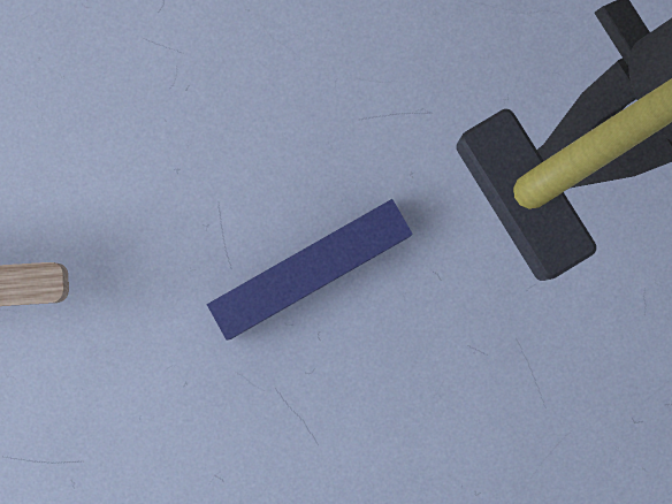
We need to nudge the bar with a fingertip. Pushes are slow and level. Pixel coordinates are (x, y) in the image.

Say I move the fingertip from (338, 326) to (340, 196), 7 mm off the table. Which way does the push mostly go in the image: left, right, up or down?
up

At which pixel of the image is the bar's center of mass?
(310, 269)

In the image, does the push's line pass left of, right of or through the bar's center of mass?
Right of it

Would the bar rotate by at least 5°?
Yes
